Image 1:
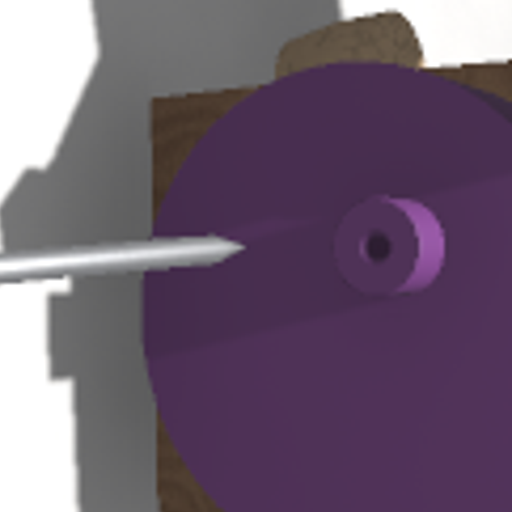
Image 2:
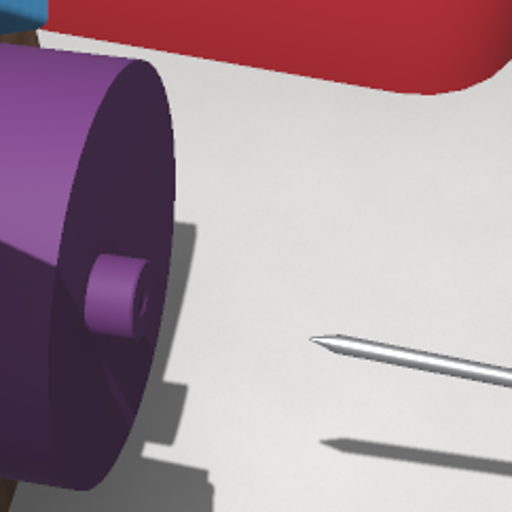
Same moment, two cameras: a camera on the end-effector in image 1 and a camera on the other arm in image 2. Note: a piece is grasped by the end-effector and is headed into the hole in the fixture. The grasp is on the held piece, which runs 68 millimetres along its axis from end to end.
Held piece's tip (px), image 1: (241, 246)
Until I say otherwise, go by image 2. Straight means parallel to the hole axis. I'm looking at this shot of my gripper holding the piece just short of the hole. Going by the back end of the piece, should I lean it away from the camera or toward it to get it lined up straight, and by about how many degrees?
Toward the camera, 10°
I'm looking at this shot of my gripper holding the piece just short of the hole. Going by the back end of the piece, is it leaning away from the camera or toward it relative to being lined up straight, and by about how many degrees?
Away from the camera, 10°
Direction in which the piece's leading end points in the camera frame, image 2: [-0.98, -0.19, -0.04]
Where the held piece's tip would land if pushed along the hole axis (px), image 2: (145, 314)
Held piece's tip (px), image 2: (309, 338)
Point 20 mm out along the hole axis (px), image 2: (256, 317)
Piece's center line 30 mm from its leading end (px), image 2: (479, 372)
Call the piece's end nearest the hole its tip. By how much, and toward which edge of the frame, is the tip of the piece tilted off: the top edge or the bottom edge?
3° toward the top edge
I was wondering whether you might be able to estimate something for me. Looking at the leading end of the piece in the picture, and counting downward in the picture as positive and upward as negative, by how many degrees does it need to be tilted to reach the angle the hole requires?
+3°
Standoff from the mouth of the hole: 29 mm
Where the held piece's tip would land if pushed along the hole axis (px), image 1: (352, 246)
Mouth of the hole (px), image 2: (143, 301)
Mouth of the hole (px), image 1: (375, 247)
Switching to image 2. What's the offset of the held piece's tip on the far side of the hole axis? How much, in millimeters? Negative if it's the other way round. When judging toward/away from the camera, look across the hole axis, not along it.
3
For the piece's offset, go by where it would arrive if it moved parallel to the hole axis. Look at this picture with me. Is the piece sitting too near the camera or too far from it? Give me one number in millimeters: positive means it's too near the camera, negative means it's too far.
-3 mm
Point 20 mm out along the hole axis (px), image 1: (305, 247)
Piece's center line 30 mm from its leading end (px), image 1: (46, 264)
